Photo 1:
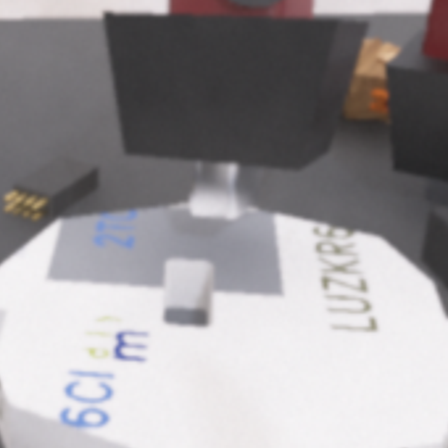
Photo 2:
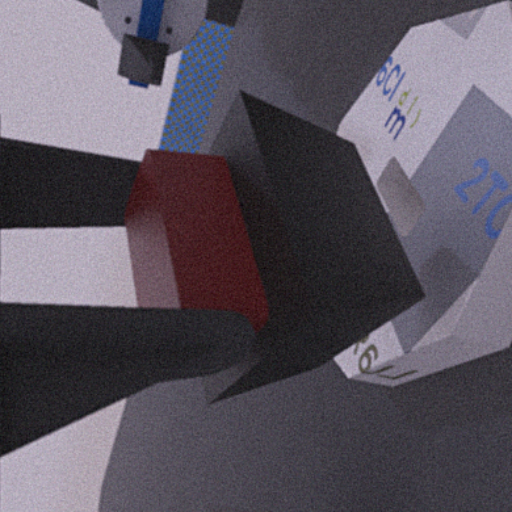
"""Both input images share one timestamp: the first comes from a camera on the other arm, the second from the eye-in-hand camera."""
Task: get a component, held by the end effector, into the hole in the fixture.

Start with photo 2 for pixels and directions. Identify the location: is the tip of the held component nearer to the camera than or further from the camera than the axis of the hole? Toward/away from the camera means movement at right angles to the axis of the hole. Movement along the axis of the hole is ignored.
nearer
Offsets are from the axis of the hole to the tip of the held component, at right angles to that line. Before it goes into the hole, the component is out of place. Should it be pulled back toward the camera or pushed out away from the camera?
Pushed out
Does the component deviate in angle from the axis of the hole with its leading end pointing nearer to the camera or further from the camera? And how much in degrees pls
14.2° further
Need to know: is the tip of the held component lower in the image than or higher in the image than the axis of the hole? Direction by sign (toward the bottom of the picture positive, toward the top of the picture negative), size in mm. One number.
20.2
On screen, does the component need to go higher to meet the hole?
Yes
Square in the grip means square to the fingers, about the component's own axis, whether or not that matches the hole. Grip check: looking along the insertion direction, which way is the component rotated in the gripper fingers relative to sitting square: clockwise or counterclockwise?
Clockwise
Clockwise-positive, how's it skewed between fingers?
+15.6°
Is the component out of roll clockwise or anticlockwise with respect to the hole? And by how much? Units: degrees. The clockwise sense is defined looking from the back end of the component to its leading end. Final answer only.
15.6° clockwise
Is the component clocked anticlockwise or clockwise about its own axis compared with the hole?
clockwise
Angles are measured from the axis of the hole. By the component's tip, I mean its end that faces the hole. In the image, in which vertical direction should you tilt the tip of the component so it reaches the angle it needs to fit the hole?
Down
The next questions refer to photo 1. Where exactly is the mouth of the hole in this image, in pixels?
[188, 291]
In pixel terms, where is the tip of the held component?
[225, 208]
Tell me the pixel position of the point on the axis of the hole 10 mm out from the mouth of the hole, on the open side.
[191, 255]
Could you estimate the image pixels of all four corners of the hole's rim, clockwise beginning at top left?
[166, 258], [212, 261], [213, 328], [161, 324]
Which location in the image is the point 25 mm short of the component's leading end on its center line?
[234, 110]
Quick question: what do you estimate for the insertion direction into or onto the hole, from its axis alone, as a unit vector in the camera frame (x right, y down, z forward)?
[0.03, 0.87, 0.50]
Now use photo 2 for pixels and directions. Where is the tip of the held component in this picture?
[378, 261]
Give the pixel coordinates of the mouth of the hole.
[398, 194]
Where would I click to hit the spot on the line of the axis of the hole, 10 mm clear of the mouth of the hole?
[369, 186]
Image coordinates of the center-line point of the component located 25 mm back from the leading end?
[302, 260]
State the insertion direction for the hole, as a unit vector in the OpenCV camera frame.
[0.97, 0.21, 0.14]
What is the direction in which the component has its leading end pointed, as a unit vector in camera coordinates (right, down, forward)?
[0.94, 0.00, 0.34]
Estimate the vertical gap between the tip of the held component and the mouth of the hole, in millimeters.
10.2
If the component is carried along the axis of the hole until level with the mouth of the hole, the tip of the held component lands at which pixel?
[410, 269]
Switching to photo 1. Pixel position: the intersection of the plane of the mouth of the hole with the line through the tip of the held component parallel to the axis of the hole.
[222, 242]
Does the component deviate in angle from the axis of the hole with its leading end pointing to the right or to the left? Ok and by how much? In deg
0.0°
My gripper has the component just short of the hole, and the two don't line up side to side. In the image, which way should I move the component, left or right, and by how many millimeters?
Left, 7.3 mm
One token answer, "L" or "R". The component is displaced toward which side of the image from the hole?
R
